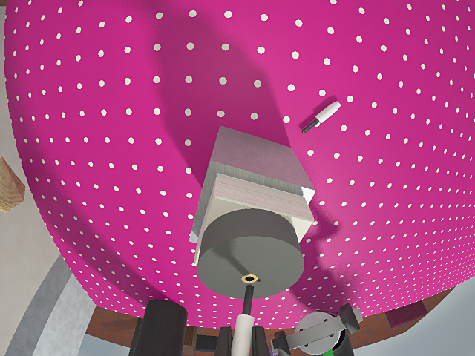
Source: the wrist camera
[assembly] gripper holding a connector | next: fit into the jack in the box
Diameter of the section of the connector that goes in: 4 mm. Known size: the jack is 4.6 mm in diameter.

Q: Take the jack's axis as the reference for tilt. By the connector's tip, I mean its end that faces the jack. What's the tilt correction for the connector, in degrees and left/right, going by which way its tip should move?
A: 9° left
